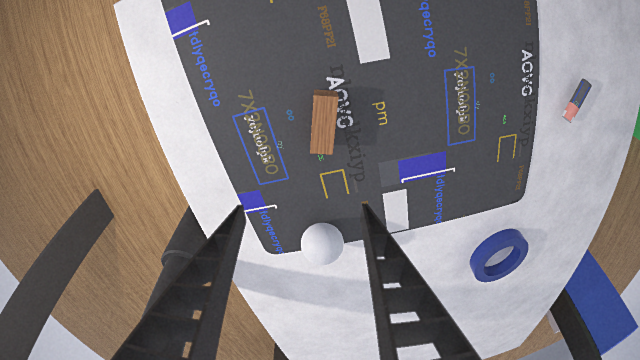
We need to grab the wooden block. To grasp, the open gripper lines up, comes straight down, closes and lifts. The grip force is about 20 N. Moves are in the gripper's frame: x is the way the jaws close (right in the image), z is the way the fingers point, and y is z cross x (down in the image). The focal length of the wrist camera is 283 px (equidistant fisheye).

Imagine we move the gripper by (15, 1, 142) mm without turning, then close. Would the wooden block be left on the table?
No

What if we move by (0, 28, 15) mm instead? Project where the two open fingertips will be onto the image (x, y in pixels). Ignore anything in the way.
(256, 230) and (354, 230)

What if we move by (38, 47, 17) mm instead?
(312, 248) and (403, 245)
